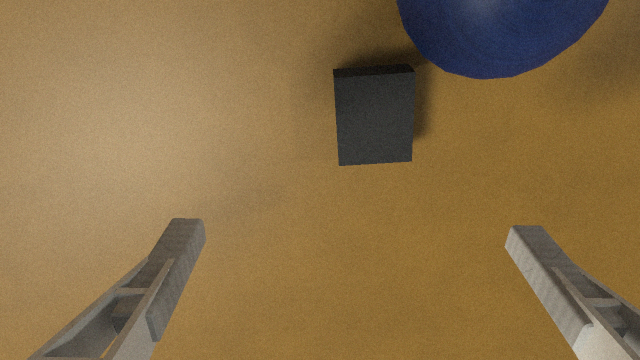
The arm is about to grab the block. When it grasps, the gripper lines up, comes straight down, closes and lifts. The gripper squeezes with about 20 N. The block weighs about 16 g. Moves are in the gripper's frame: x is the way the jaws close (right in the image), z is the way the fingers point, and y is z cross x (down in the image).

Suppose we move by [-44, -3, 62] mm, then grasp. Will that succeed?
No
